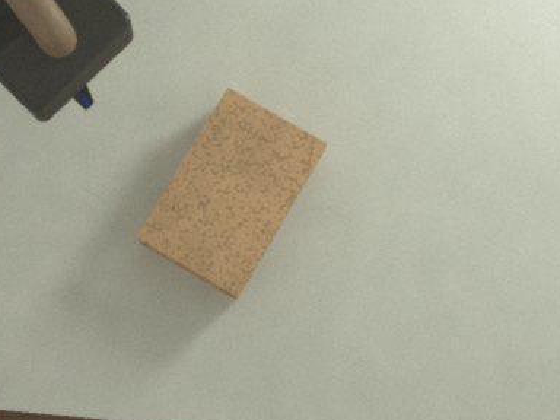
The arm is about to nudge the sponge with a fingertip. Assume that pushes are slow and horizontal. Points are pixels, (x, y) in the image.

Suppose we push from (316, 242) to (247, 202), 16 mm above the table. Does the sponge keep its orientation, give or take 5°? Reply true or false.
true
